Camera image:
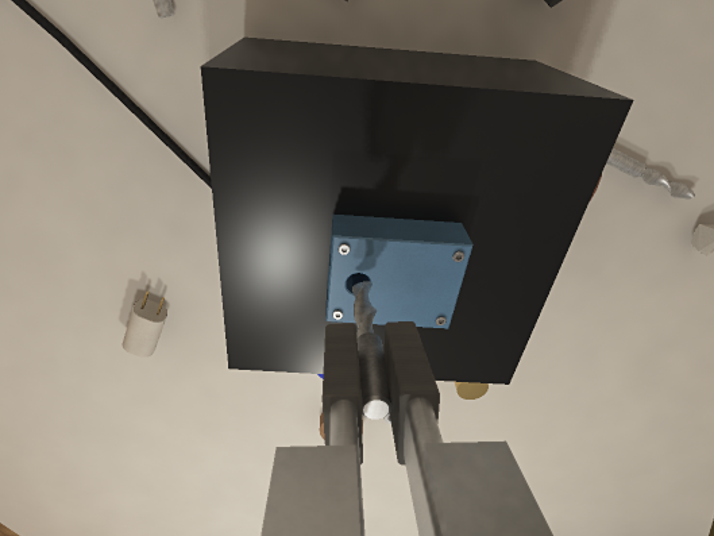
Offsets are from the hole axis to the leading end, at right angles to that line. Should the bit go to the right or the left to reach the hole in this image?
The left

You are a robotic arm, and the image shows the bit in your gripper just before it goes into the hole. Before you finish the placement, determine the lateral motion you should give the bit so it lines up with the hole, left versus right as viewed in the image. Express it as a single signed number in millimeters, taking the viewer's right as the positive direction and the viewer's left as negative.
-2 mm

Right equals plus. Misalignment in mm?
2 mm

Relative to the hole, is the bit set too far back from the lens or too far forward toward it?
Too far forward toward the lens, 4 mm.

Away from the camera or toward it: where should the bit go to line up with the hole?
Away from it

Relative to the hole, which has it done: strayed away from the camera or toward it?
toward

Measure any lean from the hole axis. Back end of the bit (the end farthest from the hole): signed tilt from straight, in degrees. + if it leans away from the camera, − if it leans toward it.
-4°

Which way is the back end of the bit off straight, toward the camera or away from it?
Toward the camera, by 4°.
